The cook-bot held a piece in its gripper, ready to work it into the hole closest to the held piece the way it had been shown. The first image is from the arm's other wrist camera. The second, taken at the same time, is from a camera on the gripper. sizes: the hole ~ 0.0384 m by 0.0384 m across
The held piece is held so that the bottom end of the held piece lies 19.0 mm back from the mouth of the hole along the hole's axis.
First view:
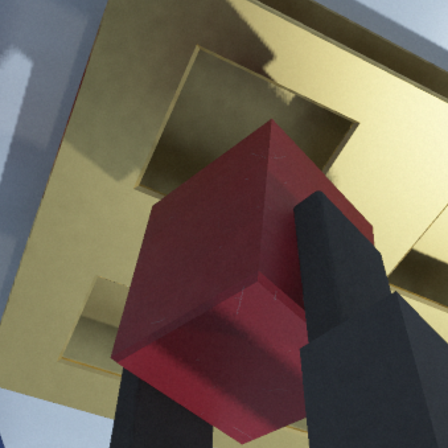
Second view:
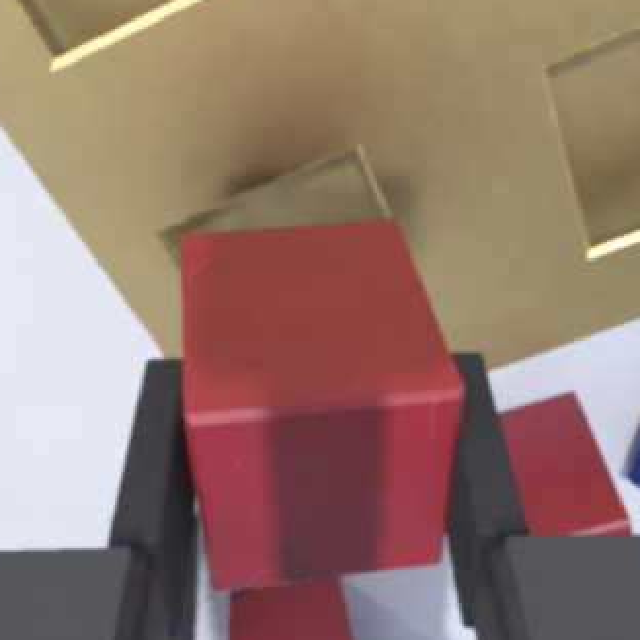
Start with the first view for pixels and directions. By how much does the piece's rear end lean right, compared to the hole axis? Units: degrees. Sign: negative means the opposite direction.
-3.2

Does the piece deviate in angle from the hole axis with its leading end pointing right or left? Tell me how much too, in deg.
3.2 deg right

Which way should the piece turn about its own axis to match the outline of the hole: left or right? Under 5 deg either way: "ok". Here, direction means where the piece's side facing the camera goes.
Left

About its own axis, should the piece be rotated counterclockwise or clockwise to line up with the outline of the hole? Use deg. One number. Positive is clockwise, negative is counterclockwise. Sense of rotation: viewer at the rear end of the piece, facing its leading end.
-22.5

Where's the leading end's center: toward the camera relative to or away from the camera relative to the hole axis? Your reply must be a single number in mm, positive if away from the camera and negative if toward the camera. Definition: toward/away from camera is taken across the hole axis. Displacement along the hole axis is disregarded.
2.4

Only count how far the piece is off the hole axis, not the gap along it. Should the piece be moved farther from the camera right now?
No

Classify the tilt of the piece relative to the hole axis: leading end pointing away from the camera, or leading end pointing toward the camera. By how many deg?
2.9 deg toward

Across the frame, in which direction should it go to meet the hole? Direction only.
left

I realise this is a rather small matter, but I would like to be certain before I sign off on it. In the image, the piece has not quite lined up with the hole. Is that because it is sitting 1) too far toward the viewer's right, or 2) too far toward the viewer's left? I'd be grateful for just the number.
1
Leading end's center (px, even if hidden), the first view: [262, 213]
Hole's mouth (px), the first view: [242, 157]
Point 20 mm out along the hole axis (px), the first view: [240, 206]
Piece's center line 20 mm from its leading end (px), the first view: [257, 277]
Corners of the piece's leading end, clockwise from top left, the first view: [159, 203], [271, 121], [366, 222], [256, 286]
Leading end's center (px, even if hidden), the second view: [292, 311]
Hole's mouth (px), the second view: [300, 275]
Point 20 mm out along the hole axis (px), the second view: [305, 338]
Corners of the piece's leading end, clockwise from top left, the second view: [186, 236], [388, 220], [381, 375], [207, 392]
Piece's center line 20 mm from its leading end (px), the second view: [306, 386]
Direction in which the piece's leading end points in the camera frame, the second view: [-0.14, -0.66, 0.74]
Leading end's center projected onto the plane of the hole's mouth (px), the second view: [289, 253]
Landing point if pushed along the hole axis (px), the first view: [262, 166]

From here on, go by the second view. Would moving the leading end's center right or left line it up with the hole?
Right

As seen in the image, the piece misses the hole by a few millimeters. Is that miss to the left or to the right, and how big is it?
To the left, 1.9 mm
